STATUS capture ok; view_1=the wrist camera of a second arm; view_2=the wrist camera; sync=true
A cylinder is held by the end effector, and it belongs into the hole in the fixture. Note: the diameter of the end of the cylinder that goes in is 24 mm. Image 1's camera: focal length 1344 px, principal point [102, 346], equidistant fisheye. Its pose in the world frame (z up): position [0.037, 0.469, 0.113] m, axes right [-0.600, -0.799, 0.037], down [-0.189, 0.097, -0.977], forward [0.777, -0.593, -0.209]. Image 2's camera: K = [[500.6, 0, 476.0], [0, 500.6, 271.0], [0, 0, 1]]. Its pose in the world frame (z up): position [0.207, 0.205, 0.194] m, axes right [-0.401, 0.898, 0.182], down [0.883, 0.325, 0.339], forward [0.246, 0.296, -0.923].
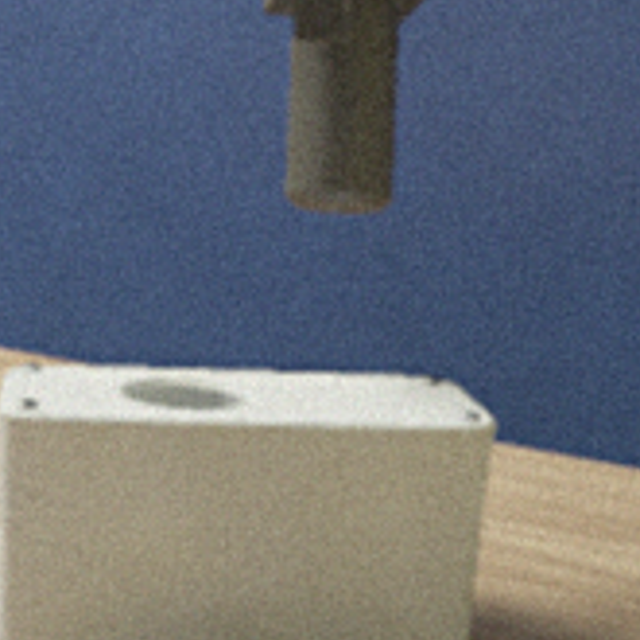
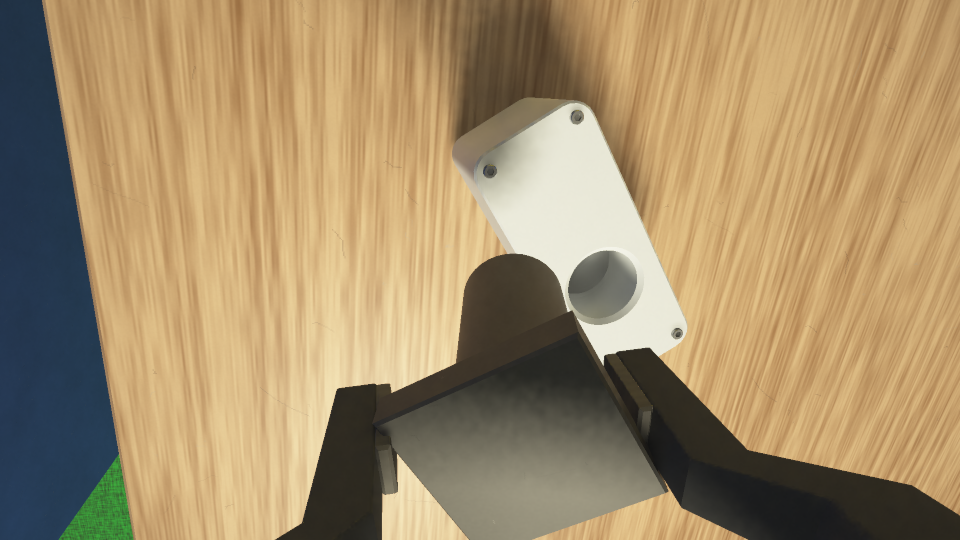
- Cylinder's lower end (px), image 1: [338, 207]
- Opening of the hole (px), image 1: [188, 392]
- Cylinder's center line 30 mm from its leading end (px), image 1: [344, 74]
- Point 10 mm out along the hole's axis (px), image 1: [191, 344]
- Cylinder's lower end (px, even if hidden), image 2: [512, 294]
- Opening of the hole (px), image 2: [605, 286]
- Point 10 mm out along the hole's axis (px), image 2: [618, 298]
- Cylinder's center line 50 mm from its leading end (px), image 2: [523, 444]
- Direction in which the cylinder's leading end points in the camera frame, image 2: [0.03, -0.43, 0.90]
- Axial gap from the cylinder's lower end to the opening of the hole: 35.6 mm
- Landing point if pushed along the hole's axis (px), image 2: [484, 251]
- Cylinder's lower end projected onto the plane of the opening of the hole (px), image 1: [328, 366]

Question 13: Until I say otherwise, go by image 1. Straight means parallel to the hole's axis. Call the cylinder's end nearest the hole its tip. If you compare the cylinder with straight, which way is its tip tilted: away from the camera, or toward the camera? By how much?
Toward the camera, 13 degrees

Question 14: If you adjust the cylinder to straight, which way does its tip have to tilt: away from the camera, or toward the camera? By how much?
Away from the camera, 13 degrees

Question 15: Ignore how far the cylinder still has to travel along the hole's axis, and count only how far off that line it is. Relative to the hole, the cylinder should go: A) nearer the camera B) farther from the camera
A

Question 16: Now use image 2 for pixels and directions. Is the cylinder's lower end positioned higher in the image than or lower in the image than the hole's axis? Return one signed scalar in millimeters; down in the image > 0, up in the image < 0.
-15.0

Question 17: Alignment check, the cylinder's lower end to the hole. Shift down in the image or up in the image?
Down
